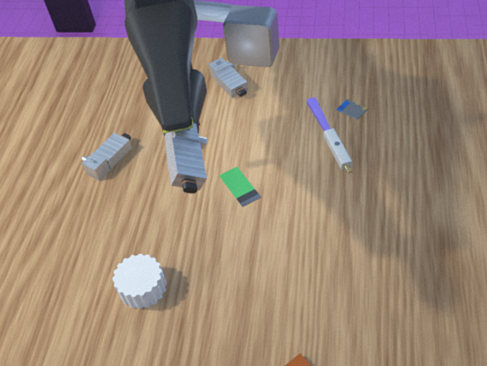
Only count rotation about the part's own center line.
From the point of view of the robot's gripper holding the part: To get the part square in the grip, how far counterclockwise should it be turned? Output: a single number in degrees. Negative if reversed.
-30.7
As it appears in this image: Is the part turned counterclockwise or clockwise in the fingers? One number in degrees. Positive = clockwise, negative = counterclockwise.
30.7
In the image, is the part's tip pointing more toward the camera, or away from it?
Toward
